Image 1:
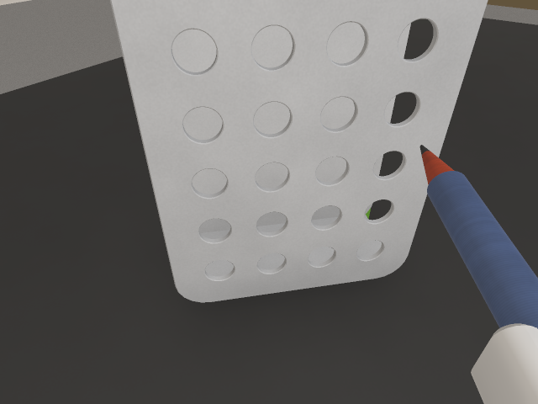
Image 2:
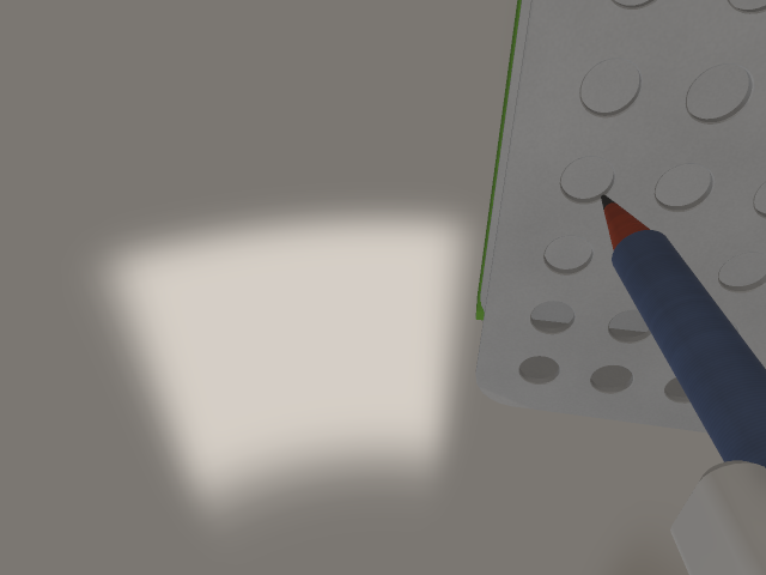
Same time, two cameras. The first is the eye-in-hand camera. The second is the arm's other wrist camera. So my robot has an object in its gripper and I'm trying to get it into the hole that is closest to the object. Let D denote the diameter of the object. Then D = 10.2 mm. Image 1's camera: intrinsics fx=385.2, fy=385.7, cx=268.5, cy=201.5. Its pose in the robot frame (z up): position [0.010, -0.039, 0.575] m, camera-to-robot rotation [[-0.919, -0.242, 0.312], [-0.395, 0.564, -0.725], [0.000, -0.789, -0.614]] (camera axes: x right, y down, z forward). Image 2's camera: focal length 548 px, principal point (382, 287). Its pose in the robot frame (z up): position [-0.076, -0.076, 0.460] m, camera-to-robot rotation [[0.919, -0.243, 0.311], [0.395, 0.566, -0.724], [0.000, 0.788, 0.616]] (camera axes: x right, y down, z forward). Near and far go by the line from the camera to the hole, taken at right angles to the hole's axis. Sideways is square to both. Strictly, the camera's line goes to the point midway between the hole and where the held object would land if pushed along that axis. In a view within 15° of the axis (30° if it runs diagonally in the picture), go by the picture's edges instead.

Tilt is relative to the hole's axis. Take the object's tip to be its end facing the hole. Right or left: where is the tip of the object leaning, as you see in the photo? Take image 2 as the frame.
left

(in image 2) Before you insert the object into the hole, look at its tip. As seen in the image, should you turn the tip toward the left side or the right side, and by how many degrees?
The right side, 9 degrees

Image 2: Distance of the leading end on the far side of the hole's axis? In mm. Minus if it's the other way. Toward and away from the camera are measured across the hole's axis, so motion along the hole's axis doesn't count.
-3.9

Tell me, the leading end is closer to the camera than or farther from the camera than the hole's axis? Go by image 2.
closer

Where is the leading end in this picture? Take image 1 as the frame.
(421, 146)

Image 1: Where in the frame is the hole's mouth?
(402, 110)

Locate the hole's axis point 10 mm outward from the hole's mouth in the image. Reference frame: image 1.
(416, 123)

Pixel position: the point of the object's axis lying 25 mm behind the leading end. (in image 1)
(452, 195)

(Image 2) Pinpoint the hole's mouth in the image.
(587, 180)

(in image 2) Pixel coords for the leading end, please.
(603, 196)

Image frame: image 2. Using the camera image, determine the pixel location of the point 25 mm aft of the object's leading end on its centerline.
(648, 265)

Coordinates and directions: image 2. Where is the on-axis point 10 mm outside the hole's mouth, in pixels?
(592, 201)

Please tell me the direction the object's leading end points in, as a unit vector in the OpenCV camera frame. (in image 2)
[0.00, -0.62, 0.79]

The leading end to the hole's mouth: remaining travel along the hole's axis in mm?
16.3 mm

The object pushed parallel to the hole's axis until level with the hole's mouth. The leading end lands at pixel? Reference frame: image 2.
(593, 163)

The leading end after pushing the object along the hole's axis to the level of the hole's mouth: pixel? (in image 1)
(398, 122)

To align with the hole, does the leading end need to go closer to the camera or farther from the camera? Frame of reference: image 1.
closer

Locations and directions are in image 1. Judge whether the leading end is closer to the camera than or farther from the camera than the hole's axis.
farther

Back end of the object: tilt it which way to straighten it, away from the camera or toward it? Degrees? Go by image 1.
Away from the camera, 8°
